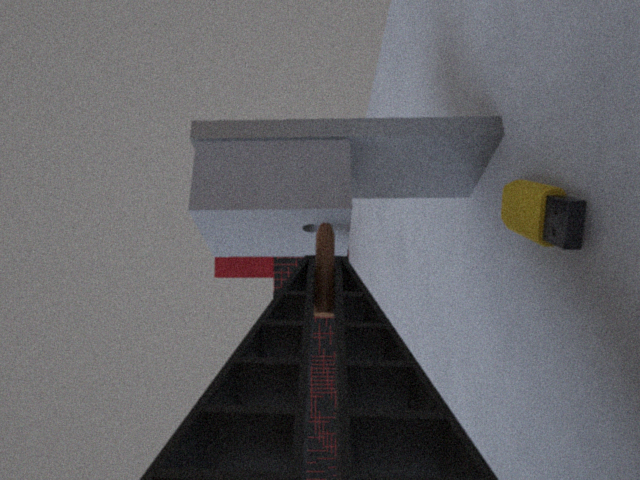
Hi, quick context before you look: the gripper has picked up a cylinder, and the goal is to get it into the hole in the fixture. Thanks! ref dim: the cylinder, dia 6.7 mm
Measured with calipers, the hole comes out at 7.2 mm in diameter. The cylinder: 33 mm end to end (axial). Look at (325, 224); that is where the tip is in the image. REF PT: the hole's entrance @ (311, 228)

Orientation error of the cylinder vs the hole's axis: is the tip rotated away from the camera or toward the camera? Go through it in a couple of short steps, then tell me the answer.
If it were straight, the cylinder would be seen about 64° from end-on
It's seen about 67° from end-on
Its tail end leans 67 - 64 = 3° away from the camera, so its tip points toward the camera
Answer: toward

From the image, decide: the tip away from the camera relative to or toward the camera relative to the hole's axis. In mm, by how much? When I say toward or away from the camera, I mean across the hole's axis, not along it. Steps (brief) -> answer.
Tip at (325, 224), hole at (311, 228)
Gap along the axis ≈ 0.2 mm
Pushed straight in, it lands at (325, 224)
Its miss has a component of 4.2 px toward the camera
Scale that way ≈ 1.2 px/mm
Offset = 4.2 / 1.2 = 3.5 mm
Answer: toward, 3.5 mm
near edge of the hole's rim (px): (311, 224)
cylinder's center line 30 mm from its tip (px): (324, 307)
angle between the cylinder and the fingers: 43 degrees
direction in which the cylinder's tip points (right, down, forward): [0.03, -0.93, 0.36]
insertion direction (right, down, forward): [0.01, -0.92, 0.40]
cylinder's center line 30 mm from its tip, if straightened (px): (326, 306)
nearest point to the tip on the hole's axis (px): (311, 228)
